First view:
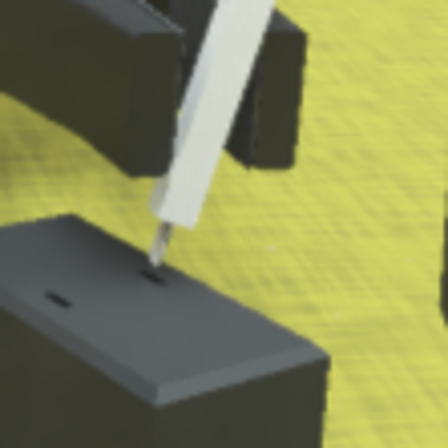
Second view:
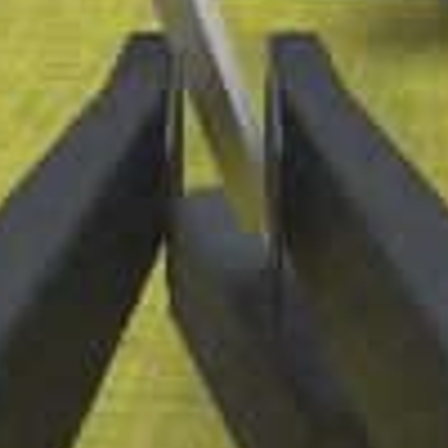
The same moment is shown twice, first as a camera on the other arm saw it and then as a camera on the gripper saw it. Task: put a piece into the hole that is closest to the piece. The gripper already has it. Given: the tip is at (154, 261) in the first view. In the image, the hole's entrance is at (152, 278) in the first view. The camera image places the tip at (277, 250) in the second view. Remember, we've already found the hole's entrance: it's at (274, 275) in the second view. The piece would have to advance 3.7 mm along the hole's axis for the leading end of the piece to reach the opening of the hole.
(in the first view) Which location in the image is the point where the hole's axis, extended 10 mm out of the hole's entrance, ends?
(155, 220)

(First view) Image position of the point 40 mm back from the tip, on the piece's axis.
(237, 25)

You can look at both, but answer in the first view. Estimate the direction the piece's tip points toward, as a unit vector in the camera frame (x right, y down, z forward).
[-0.33, 0.93, 0.15]

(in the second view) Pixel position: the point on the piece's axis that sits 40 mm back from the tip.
(198, 39)

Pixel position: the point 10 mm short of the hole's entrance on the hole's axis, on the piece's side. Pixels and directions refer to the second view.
(275, 222)

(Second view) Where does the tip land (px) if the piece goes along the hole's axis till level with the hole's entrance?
(277, 270)

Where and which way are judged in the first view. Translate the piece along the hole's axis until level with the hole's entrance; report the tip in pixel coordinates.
(152, 282)

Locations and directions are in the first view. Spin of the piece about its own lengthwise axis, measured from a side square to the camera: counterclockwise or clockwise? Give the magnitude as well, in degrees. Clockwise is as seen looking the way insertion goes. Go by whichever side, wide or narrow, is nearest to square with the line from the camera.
Can't tell exactly from this view: probably between 3 degrees counterclockwise and 55 degrees counterclockwise. I'd look again from closer, or from another side.

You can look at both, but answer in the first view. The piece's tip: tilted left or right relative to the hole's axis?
left

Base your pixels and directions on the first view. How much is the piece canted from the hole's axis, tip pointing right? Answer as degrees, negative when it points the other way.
-16

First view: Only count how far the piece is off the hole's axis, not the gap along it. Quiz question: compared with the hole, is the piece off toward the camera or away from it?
Toward it

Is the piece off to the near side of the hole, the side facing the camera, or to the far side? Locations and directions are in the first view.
near

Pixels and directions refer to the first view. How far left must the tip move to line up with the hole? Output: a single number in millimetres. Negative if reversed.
0.1

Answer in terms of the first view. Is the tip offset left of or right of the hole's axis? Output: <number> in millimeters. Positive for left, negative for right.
-0.1

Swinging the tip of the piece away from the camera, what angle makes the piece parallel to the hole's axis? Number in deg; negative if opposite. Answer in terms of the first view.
10

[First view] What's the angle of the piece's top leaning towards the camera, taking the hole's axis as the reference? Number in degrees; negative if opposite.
-10

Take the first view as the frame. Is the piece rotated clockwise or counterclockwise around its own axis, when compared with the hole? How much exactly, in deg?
Hard to tell from this view: probably between 62 degrees clockwise and 12 degrees clockwise. I'd look again from closer, or from another side.

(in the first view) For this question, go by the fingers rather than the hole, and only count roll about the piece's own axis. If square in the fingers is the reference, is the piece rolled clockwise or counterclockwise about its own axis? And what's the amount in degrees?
Can't tell exactly from this view: somewhere between 25 degrees clockwise and 25 degrees counterclockwise. A closer look or another angle would help.

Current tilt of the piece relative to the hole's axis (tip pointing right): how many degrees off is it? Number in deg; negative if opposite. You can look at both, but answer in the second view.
18

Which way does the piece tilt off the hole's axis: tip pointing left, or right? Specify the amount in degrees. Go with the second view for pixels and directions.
right, 18 degrees
